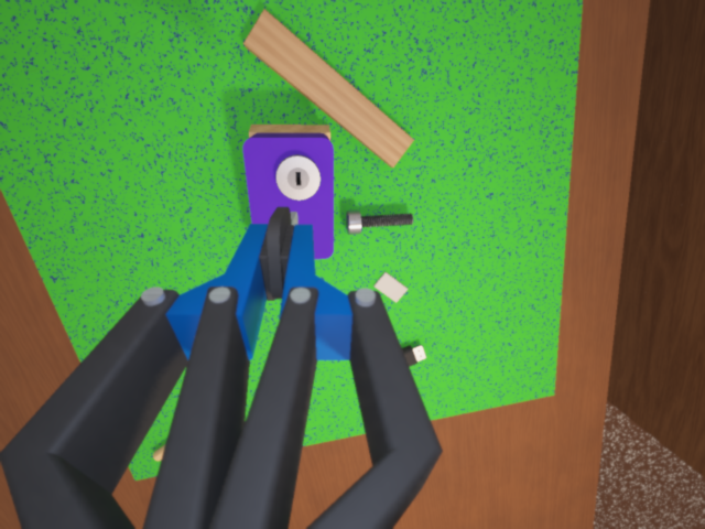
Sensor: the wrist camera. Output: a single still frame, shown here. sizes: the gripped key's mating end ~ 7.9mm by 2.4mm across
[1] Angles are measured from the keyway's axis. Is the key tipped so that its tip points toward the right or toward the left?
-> Its tip points toward the right.
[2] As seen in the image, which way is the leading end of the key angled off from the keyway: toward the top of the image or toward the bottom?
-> bottom
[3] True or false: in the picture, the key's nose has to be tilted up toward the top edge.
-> True
